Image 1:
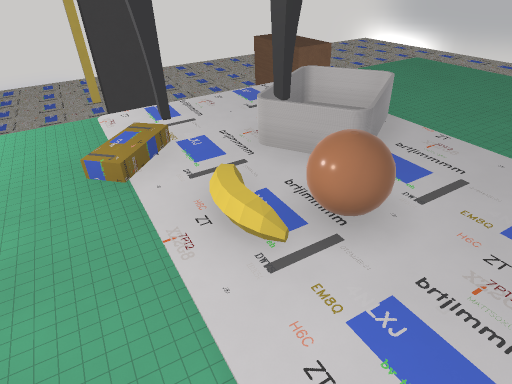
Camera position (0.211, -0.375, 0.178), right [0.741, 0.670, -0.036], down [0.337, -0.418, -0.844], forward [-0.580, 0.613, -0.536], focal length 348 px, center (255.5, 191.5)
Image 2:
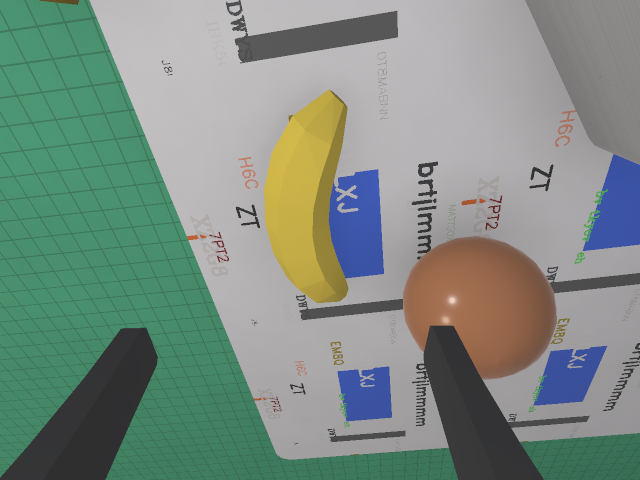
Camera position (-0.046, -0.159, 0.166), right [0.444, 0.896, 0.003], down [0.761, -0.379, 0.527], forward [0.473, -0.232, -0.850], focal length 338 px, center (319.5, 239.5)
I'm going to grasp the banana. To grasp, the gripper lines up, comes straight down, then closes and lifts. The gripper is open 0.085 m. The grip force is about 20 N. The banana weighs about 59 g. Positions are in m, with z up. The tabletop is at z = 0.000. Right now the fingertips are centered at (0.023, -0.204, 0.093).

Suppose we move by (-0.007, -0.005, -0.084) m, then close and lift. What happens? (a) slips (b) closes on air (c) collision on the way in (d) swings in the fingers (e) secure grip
e
